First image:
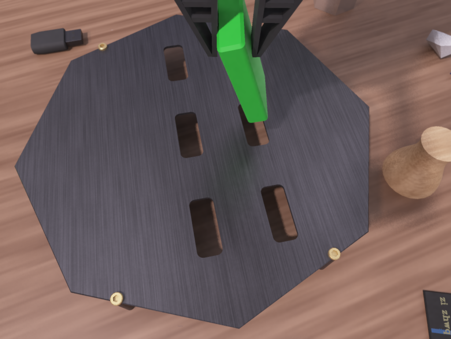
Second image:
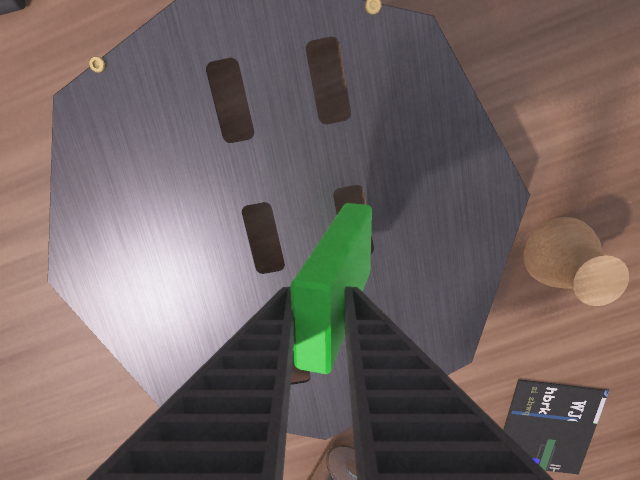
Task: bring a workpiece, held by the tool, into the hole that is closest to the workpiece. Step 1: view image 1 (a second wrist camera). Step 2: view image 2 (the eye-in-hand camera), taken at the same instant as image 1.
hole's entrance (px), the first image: (253, 123)
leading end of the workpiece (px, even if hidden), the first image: (256, 98)
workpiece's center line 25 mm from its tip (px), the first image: (247, 70)
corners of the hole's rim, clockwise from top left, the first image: (237, 104), (257, 101), (270, 143), (248, 147)
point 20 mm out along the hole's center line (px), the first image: (256, 101)
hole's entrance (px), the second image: (353, 222)
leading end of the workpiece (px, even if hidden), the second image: (357, 239)
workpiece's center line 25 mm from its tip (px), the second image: (341, 270)
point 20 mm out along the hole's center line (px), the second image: (356, 237)
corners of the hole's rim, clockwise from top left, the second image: (331, 189), (363, 183), (375, 254), (345, 259)
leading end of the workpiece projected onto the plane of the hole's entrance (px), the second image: (354, 222)
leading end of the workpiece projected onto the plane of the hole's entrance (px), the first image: (253, 123)
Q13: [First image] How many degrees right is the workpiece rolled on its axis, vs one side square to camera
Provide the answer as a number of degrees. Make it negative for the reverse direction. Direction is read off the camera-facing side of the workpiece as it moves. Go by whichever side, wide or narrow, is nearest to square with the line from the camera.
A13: -13
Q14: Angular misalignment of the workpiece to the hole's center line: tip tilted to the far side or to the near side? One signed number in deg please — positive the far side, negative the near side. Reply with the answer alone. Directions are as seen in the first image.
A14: 10
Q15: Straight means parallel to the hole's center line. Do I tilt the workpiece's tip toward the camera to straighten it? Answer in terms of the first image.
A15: Yes.
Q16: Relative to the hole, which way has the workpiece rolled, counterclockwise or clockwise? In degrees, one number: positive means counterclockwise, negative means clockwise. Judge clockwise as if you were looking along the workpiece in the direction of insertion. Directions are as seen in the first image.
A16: -11
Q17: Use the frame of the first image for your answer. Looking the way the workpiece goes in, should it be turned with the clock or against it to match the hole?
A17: Against it
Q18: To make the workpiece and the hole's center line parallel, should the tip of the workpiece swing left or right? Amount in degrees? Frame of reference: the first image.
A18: 14° left
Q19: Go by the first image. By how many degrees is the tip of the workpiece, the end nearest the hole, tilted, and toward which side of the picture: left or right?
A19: 14° to the right
